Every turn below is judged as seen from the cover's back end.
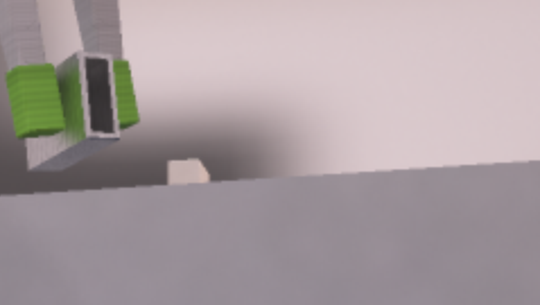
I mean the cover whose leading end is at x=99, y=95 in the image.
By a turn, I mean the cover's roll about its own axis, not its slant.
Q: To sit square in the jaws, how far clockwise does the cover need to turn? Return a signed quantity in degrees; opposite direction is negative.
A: 6.9
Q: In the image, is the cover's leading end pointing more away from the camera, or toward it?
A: toward
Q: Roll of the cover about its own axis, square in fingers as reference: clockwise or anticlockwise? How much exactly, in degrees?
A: anticlockwise, 6.9°
